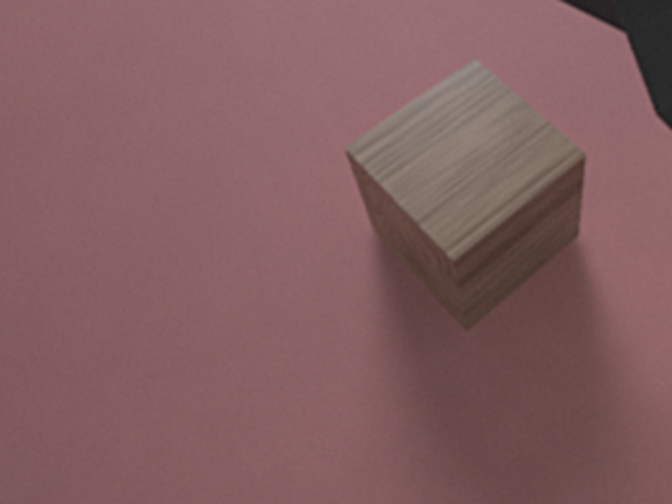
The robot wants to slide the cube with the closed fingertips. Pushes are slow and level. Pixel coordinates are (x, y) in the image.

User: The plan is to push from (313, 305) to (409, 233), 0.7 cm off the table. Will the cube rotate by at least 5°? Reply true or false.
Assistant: true
